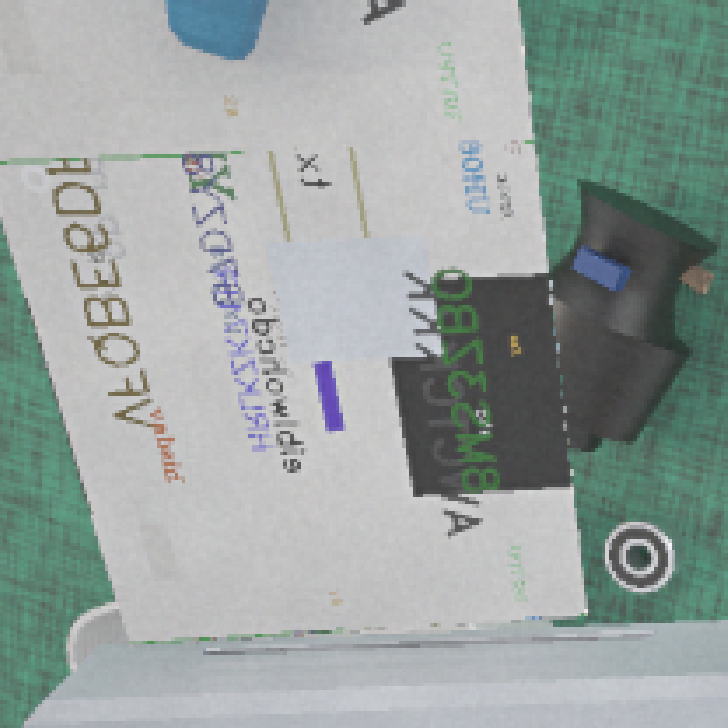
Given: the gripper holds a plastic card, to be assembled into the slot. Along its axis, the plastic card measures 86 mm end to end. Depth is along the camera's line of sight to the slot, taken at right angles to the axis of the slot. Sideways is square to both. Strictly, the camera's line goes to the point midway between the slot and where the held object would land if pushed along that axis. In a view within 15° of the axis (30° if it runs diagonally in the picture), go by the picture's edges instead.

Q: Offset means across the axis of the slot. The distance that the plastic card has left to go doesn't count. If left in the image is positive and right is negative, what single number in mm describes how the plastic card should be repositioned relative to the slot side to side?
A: -7.3 mm

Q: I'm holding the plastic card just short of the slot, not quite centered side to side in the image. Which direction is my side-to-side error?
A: Leftward.

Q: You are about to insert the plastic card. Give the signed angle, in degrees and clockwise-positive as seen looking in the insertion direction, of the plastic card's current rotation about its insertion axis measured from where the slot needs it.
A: -3°

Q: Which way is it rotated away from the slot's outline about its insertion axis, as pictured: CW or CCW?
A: CCW
